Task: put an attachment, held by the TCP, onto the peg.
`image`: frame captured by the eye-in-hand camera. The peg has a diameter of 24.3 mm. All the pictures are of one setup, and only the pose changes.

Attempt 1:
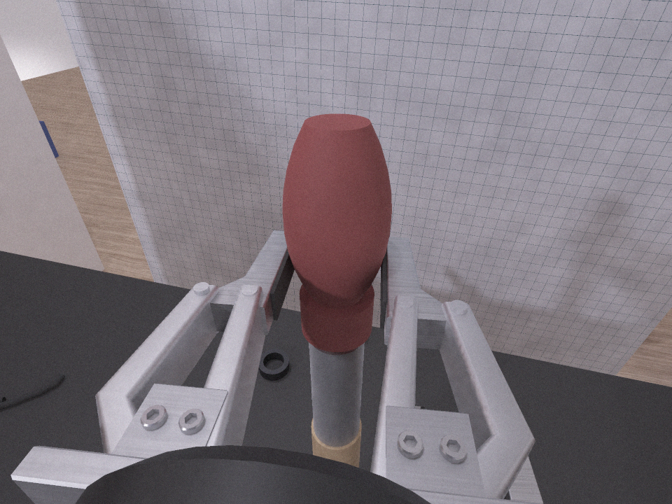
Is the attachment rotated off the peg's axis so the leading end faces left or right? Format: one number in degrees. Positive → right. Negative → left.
0.0

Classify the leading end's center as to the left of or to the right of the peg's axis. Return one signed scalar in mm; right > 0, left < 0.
0.0
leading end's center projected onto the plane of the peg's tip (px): (336, 333)
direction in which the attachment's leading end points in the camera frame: [0.00, 0.84, 0.54]
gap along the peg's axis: 4.5 mm

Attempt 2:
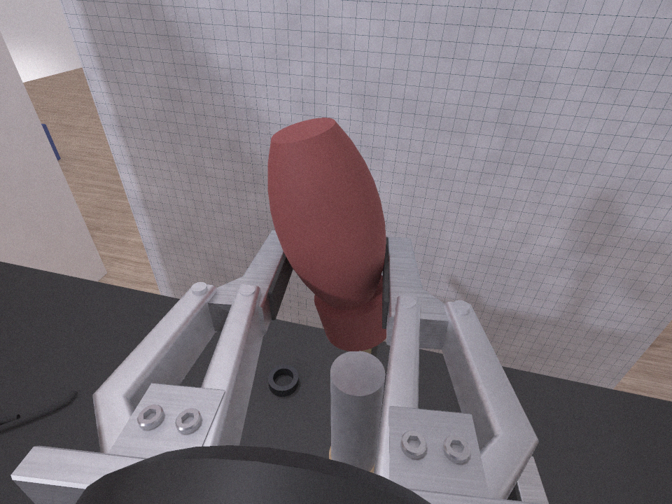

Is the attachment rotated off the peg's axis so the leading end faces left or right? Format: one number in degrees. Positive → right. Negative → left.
13.5

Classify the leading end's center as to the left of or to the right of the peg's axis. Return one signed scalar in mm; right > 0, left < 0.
-0.3
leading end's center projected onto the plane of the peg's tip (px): (357, 360)
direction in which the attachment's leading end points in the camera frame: [0.23, 0.80, 0.55]
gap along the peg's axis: 22.8 mm

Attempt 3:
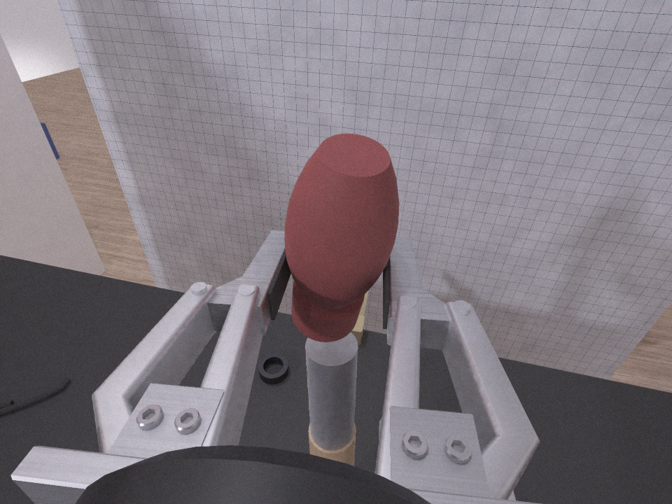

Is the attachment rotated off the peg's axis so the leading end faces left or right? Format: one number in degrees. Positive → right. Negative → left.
-6.5

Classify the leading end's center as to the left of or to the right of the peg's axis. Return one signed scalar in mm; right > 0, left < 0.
-2.9
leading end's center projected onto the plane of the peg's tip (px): (325, 337)
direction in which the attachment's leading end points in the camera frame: [-0.12, 0.65, 0.75]
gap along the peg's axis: 16.3 mm

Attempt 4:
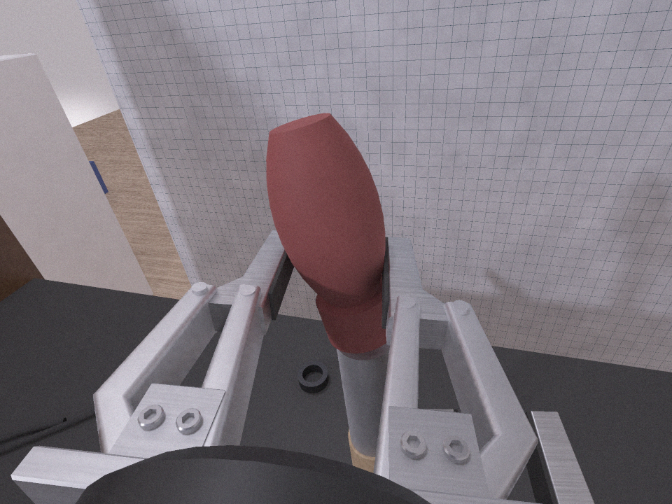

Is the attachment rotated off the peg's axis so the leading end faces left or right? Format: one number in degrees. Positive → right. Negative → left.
9.0

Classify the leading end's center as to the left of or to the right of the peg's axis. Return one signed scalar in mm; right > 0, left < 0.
0.0
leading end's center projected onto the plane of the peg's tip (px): (364, 337)
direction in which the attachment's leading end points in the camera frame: [0.27, 0.85, 0.45]
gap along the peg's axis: 6.0 mm
